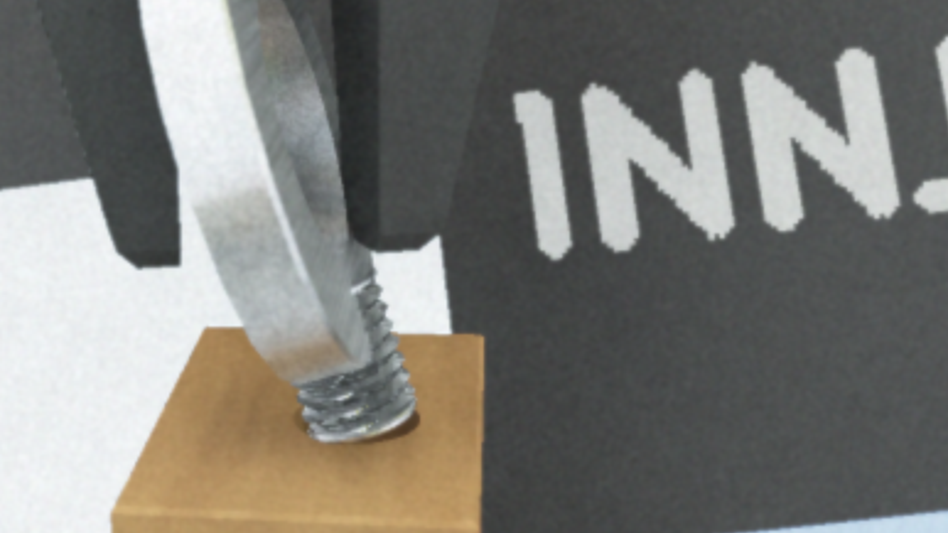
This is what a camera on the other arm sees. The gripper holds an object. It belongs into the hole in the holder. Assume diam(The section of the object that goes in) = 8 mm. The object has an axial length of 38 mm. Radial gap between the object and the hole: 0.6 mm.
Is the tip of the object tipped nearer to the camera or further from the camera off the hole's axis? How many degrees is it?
2 degrees nearer
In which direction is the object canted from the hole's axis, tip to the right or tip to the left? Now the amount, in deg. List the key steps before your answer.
Tip at (364, 420)
20 mm back along its center line: (275, 146)
If it were straight, that would be at (366, 135)
The difference has a component of 90.9 px to the left
At about 15.37 px/mm, that's 90.9 / 15.37 = 5.9 mm
Its back end leans asin(5.9 / 20) = 17° that way, so its tip points to the right
Final answer: 17 degrees right
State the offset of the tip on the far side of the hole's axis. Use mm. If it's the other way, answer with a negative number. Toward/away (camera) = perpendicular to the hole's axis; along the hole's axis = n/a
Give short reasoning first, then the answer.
Tip at (364, 420), hole at (356, 417)
Gap along the axis ≈ 1.4 mm
Pushed straight in, it lands at (363, 439)
Its miss has a component of 21.5 px nearer to the camera
Scale that way ≈ 5.6 px/mm
Offset = 21.5 / 5.6 = 3.8 mm
Final answer: -3.8
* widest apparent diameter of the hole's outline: 127 px
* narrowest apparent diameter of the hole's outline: 49 px
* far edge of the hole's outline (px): (357, 394)
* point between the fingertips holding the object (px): (269, 251)
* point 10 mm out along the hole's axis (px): (357, 284)
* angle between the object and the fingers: 16 degrees
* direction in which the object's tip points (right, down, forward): [0.30, 0.91, 0.30]
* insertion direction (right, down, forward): [0.00, 0.94, 0.34]
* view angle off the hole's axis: 67 degrees
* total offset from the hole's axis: 3.9 mm
